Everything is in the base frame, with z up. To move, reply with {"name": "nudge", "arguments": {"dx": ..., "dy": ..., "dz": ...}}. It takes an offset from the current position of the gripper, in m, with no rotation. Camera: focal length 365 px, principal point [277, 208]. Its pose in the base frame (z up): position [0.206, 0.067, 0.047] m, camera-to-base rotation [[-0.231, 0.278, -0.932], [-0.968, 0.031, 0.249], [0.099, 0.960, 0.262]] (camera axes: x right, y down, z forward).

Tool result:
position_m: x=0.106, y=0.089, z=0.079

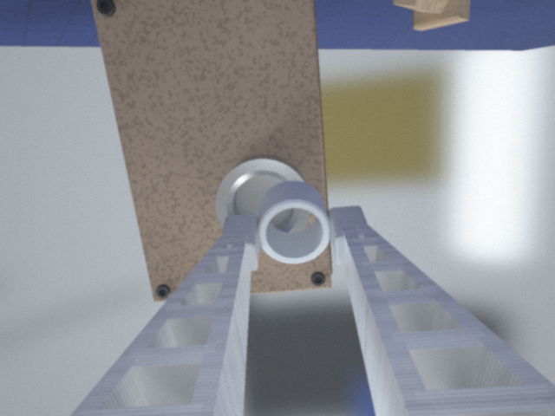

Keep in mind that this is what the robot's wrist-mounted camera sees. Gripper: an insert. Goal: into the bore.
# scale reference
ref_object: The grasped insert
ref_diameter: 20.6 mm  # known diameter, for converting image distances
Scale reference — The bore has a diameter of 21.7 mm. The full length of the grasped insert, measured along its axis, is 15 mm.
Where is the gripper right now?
x=0.106, y=0.089, z=0.079
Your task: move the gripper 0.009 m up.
{"name": "nudge", "arguments": {"dx": 0.000, "dy": 0.000, "dz": 0.009}}
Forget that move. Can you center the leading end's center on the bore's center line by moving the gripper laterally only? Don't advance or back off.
{"name": "nudge", "arguments": {"dx": 0.002, "dy": 0.010, "dz": 0.001}}
